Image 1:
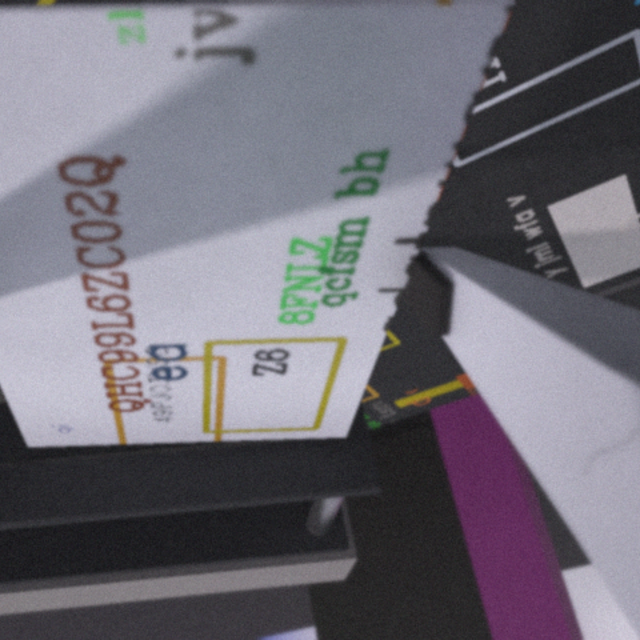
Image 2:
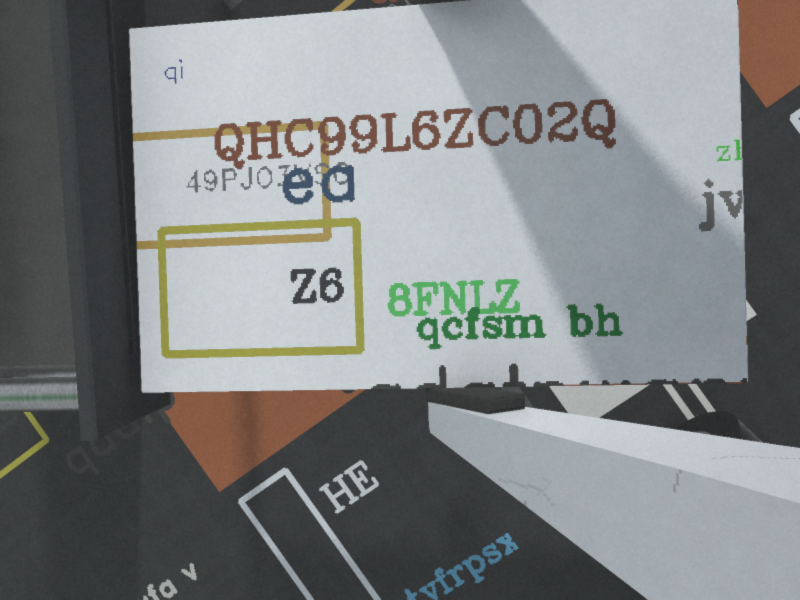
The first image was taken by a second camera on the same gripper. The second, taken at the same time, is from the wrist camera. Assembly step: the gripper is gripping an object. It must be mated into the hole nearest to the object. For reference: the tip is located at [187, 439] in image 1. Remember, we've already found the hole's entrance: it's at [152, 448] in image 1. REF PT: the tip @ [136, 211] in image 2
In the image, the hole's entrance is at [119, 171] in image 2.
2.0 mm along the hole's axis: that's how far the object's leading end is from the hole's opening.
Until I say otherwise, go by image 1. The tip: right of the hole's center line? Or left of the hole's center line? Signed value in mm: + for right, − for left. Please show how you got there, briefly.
Tip at [187, 439], hole at [152, 448]
Gap along the axis ≈ 2.0 mm
Pushed straight in, it lands at [187, 444]
Its miss has a component of 35.2 px right
Scale that way ≈ 5.81 px/mm
Offset = 35.2 / 5.81 = 6.1 mm
So: 6.1
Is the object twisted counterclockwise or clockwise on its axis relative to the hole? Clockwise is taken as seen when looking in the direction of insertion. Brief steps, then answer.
Across its tip, its midline runs from [36, 444] to [337, 435]
Matched to the hole, that would run from [36, 453] to [335, 426]
So it's rolled about 4° clockwise
So: clockwise
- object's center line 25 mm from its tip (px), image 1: [186, 370]
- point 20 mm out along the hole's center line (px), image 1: [146, 396]
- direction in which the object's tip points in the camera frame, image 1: [-0.01, 0.53, 0.85]
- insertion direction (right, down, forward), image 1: [-0.01, 0.53, 0.85]
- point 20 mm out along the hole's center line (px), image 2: [249, 163]
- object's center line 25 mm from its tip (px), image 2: [299, 203]
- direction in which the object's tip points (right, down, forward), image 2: [-0.99, 0.03, 0.12]
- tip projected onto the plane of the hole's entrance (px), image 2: [123, 212]
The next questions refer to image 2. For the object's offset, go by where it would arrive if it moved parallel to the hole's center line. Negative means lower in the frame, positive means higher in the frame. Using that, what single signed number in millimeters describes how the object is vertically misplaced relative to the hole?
-6.0 mm
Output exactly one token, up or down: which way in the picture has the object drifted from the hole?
down
